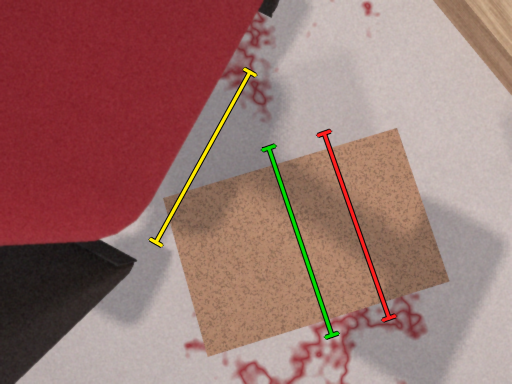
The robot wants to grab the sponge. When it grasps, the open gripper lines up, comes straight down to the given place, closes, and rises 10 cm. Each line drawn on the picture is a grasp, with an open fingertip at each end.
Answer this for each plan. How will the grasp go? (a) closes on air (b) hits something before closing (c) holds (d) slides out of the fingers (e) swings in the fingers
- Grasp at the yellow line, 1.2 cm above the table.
d
